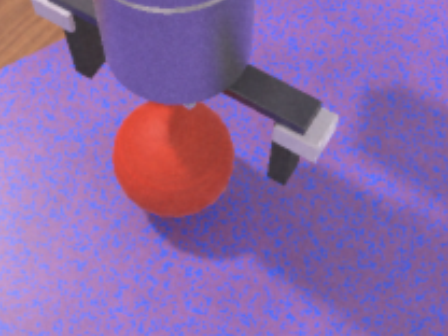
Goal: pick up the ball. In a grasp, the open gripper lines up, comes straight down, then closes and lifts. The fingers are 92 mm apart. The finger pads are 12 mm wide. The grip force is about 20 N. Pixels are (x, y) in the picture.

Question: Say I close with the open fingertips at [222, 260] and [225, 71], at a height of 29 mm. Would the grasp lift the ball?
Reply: No.
